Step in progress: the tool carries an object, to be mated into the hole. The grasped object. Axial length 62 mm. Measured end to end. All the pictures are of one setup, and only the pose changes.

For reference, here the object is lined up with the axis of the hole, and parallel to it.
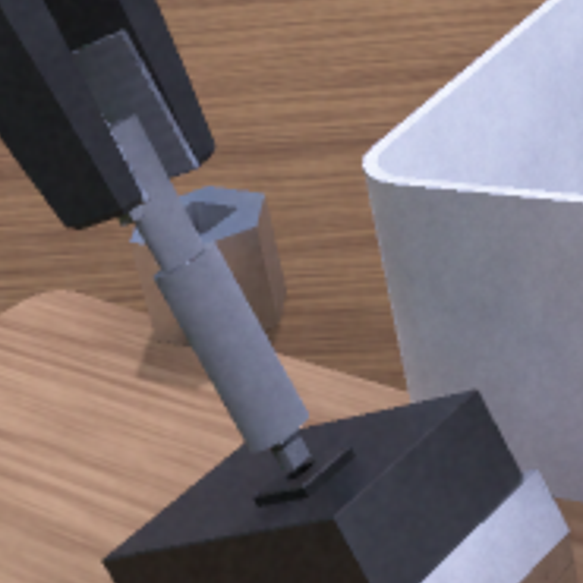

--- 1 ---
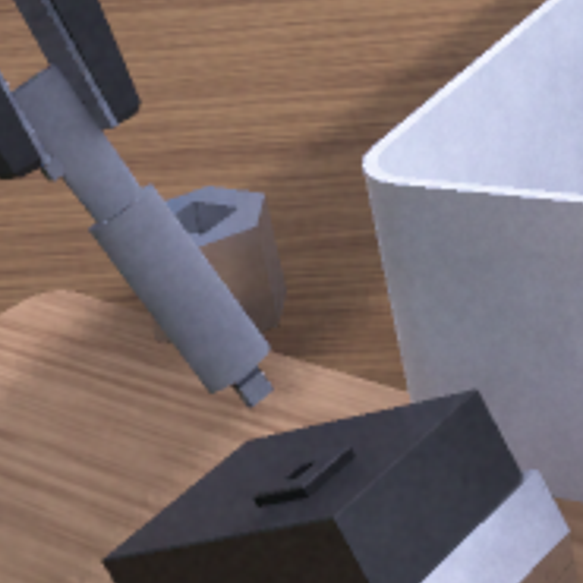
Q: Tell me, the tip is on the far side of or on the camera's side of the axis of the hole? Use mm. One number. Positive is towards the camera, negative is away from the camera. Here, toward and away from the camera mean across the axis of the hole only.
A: +0.1

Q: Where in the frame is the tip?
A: (260, 397)

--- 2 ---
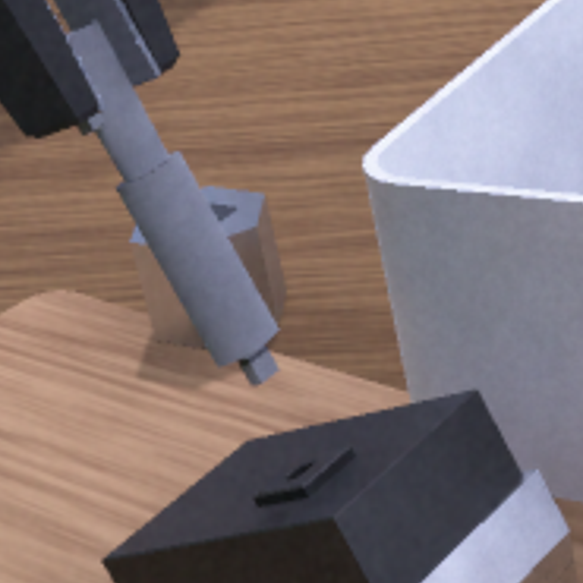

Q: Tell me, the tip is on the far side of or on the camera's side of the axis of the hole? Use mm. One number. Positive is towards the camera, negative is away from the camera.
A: +2.8

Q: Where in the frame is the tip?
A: (265, 377)

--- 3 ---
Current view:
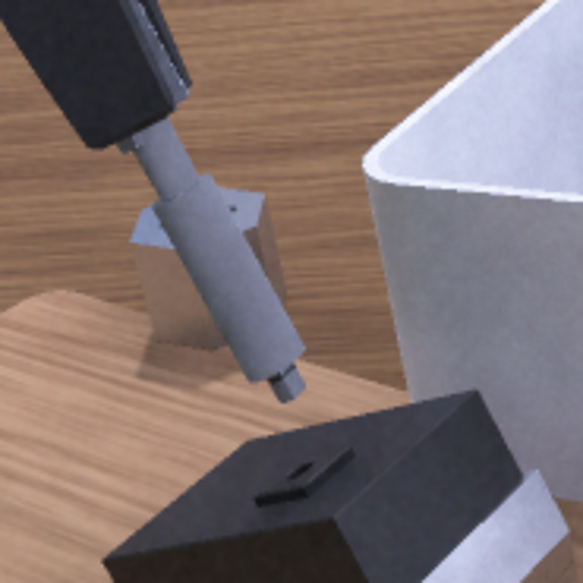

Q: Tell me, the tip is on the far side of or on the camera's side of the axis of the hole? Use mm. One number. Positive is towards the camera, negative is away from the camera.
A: -1.6

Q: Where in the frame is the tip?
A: (293, 395)

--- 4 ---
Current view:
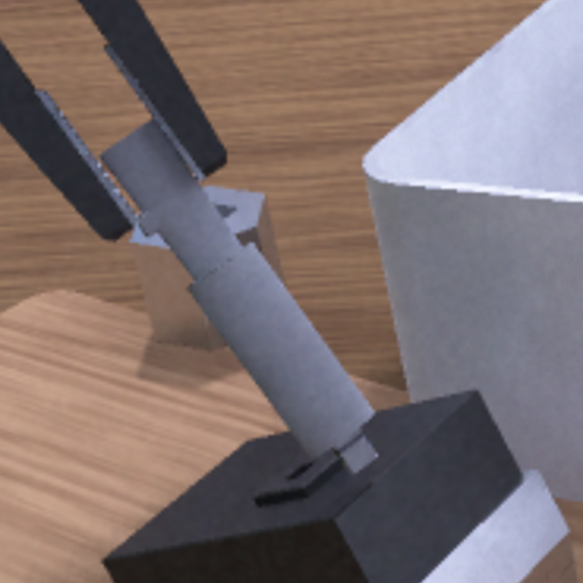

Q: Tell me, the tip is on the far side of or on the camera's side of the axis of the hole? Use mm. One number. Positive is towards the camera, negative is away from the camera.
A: +19.2

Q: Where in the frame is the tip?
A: (364, 465)

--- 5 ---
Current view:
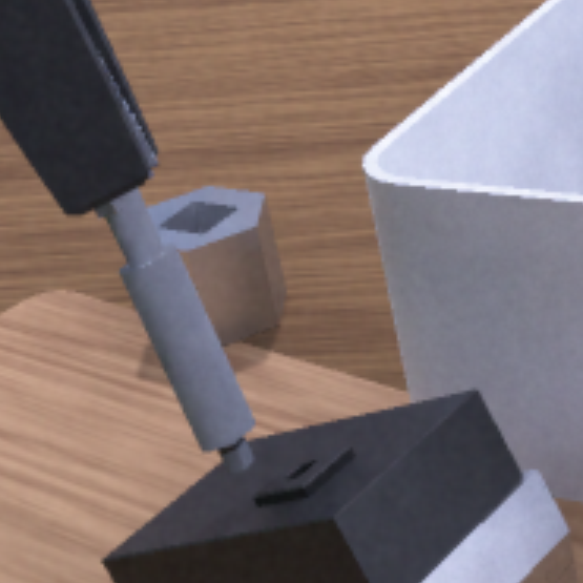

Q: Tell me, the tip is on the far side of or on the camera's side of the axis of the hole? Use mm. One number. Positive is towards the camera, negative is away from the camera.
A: -7.4

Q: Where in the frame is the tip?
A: (242, 466)

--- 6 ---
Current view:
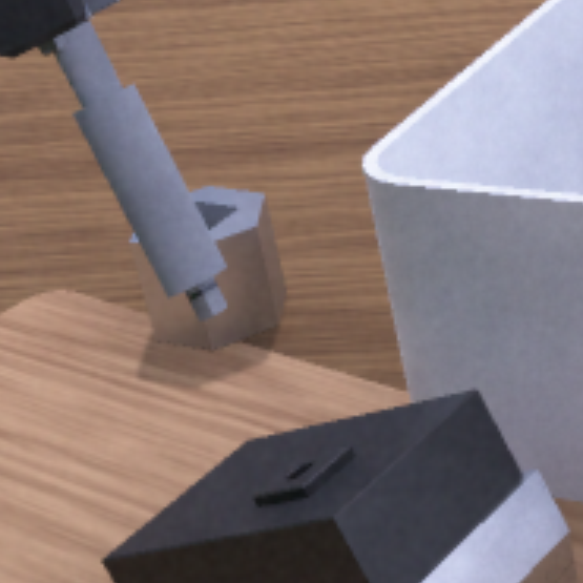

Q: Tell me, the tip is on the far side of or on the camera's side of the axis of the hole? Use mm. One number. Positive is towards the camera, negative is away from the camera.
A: +0.1

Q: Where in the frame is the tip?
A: (214, 314)

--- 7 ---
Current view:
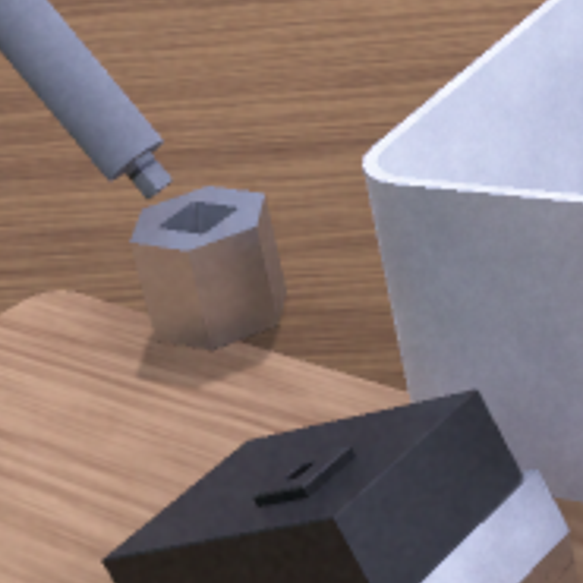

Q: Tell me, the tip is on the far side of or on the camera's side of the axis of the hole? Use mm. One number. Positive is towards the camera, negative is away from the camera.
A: -1.8

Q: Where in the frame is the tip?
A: (160, 189)
